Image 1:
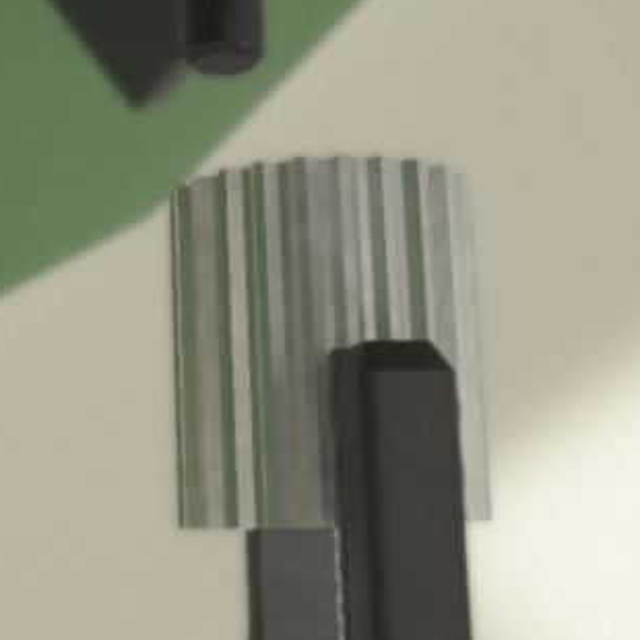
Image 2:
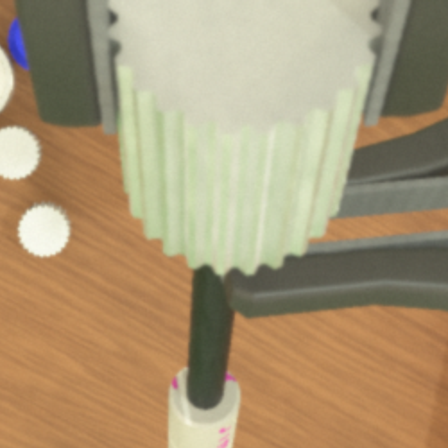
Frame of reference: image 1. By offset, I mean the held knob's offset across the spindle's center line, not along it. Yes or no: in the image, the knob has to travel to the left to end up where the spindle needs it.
Yes

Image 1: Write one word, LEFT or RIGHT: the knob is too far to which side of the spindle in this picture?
RIGHT

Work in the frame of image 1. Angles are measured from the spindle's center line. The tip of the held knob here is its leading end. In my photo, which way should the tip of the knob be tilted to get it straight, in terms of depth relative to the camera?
Away from the camera

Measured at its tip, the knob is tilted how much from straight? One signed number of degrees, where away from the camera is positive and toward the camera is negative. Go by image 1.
-1.6°

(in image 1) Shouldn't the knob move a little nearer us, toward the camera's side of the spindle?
Yes

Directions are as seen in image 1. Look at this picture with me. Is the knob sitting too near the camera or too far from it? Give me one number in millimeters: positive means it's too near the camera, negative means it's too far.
-2 mm

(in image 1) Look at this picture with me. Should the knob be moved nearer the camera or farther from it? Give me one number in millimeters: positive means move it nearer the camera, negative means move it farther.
+2 mm
